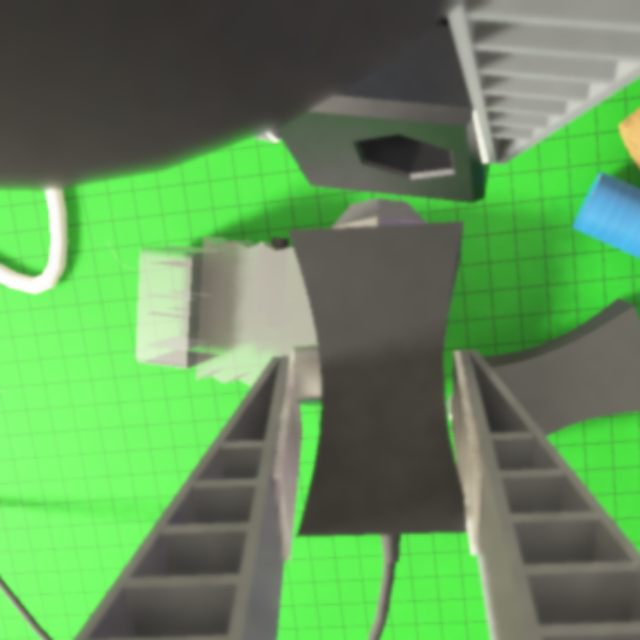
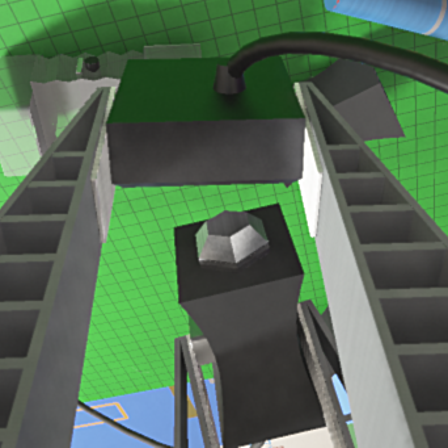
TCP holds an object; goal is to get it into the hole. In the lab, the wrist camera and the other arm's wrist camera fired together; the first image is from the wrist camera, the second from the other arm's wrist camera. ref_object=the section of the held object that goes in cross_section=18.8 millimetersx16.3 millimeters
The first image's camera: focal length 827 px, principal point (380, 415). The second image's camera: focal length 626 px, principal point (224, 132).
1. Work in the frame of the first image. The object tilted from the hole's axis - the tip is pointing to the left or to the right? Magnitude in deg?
Left, 11°
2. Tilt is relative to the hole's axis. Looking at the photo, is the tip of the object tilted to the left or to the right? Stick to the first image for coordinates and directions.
To the left.
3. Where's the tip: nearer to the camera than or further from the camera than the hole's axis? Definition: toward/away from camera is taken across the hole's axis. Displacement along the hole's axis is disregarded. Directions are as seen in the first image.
Nearer
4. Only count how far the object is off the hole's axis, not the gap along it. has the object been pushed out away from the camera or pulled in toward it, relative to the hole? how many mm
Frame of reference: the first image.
pulled in toward the camera, 10.1 mm
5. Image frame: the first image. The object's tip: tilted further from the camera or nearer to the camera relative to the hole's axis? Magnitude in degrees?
0°
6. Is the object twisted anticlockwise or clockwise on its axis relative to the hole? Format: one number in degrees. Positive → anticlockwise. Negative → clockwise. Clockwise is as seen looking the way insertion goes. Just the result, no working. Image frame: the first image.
-4
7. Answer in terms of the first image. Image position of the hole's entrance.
(405, 158)
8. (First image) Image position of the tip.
(380, 207)
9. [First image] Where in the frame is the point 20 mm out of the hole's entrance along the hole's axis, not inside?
(388, 259)
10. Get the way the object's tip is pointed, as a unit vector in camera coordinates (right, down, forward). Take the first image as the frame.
[-0.03, -1.00, 0.06]
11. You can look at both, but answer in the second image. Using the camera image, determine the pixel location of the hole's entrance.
(230, 150)
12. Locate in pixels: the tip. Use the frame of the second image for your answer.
(227, 223)
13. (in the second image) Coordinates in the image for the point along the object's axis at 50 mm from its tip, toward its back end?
(263, 374)
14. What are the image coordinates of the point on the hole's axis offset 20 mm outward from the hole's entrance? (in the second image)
(230, 222)
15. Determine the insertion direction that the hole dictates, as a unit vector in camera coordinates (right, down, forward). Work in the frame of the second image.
[-0.01, -0.91, -0.41]
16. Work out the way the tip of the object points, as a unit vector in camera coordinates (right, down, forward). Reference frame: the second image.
[-0.20, -0.88, -0.44]
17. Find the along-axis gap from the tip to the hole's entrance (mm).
13.6 mm
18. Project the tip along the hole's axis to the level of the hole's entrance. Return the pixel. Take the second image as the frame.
(226, 171)
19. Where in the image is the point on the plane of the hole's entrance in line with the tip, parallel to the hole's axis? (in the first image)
(392, 134)
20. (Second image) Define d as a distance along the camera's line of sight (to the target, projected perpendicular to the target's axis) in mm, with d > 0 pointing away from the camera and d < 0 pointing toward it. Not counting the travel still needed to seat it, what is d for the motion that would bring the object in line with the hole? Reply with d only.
10.5
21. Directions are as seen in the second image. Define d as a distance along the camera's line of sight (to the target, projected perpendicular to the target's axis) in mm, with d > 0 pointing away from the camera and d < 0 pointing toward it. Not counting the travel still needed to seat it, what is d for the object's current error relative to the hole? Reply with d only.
-10.5
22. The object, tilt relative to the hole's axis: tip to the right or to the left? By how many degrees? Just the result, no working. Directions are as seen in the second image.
Left, 11°
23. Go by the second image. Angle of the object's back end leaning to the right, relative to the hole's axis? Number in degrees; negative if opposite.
11
